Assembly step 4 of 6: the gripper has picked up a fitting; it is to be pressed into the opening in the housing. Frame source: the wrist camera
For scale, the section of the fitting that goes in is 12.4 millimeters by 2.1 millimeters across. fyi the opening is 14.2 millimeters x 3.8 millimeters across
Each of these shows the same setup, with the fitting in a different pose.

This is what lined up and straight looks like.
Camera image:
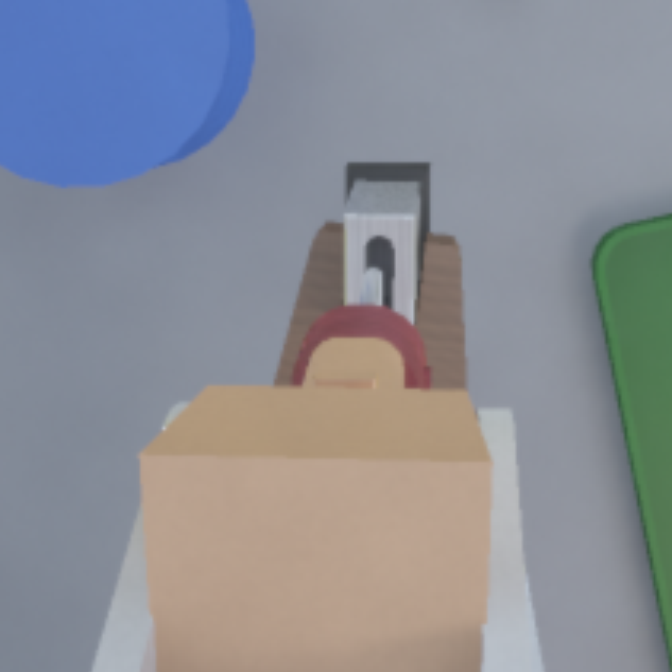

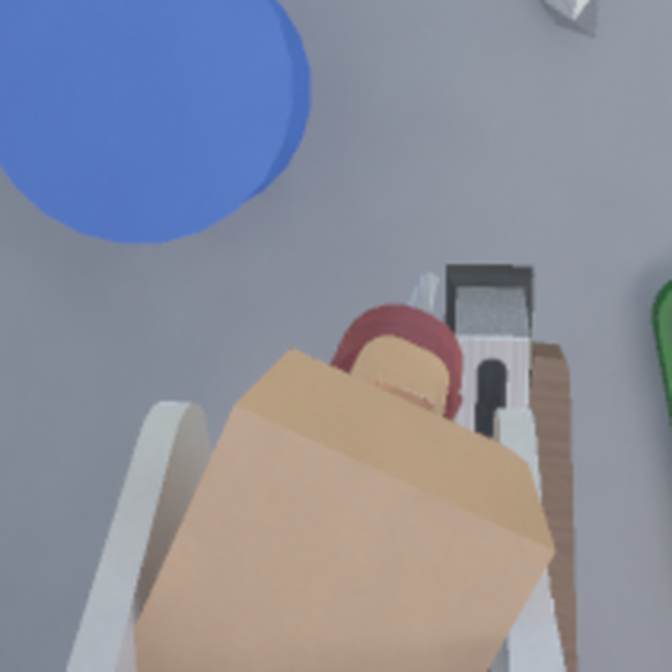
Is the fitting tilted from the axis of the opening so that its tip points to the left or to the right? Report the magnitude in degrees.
right, 3 degrees
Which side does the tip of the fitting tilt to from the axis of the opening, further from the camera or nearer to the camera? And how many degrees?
0 degrees
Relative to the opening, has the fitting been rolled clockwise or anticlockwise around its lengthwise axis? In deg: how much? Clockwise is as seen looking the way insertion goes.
clockwise, 24 degrees
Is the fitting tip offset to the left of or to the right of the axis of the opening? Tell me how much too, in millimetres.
left, 10 mm
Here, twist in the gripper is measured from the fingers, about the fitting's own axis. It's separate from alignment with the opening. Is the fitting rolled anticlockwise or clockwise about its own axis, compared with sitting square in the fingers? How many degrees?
clockwise, 24 degrees
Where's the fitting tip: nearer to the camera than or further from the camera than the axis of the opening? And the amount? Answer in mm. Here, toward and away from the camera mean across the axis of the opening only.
nearer, 12 mm
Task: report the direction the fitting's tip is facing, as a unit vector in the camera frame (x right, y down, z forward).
[0.08, -0.31, 0.95]
